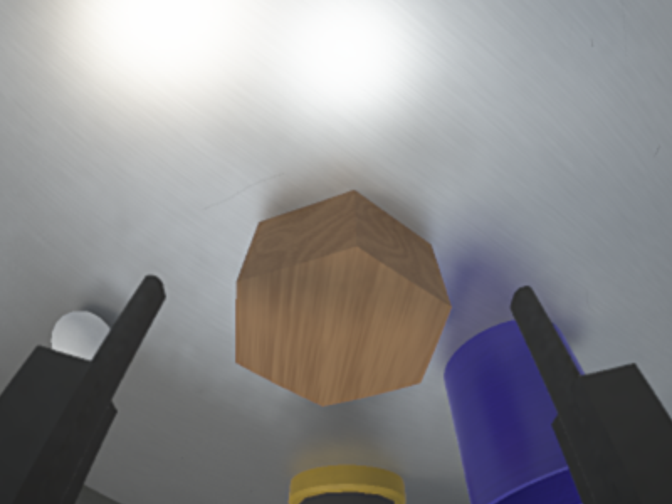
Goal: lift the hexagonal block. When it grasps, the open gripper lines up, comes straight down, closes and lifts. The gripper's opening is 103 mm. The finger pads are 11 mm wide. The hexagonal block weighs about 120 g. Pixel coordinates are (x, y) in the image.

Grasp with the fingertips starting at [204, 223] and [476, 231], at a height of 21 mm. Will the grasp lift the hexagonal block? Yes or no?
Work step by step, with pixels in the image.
Way in: clear.
The fingers overlap it by 22 mm from their tips.
They meet a corner or a slope.
That's too steep for friction to hold.
Answer: No
